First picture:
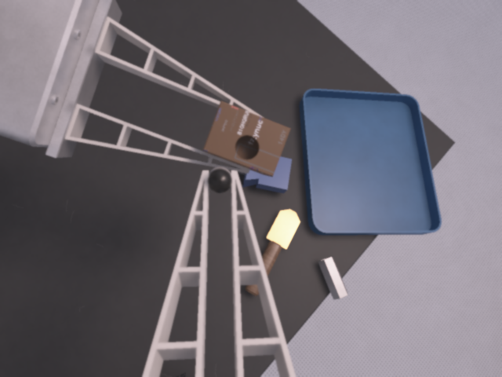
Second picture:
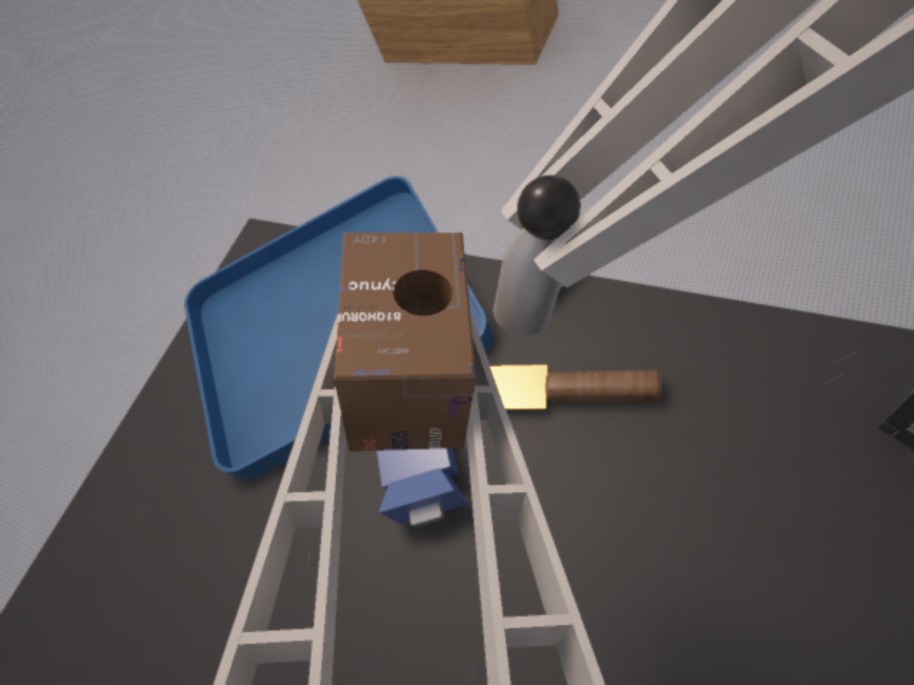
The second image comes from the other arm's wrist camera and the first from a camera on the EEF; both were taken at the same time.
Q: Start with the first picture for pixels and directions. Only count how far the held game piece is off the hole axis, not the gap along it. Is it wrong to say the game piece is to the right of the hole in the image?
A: Yes

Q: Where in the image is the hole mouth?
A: (247, 147)

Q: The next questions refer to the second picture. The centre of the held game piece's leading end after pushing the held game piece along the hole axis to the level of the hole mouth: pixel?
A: (519, 320)

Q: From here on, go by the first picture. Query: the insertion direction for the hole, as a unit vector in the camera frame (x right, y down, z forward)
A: [-0.10, -0.07, 0.99]

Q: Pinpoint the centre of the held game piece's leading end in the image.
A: (219, 178)

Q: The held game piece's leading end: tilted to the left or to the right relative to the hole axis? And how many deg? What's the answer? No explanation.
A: 0°

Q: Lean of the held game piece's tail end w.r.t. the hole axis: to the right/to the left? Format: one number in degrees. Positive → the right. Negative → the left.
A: 0

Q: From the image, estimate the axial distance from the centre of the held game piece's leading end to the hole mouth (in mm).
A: 2.4 mm

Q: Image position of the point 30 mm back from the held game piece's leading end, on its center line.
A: (219, 180)

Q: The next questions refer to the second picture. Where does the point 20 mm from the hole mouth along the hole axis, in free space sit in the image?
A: (424, 228)

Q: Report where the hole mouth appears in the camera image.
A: (423, 292)

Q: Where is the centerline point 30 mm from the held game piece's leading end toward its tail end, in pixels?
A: (547, 211)

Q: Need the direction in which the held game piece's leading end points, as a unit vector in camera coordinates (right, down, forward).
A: [-0.06, 0.57, 0.82]

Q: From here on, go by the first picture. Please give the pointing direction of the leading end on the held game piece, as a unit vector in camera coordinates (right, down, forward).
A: [-0.10, -0.07, 0.99]

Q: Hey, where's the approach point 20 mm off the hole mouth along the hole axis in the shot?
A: (250, 145)

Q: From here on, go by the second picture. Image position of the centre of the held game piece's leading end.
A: (521, 314)

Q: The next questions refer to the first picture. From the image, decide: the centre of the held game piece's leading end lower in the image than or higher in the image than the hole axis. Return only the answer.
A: Lower

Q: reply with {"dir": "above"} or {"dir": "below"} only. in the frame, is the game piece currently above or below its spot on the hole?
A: {"dir": "below"}

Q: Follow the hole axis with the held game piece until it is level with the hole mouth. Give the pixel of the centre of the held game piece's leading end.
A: (219, 177)

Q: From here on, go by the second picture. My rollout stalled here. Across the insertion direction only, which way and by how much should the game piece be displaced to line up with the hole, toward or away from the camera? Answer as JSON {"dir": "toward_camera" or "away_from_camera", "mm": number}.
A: {"dir": "away_from_camera", "mm": 4.4}

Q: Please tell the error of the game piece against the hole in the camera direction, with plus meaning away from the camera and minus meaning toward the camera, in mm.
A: -4.4 mm
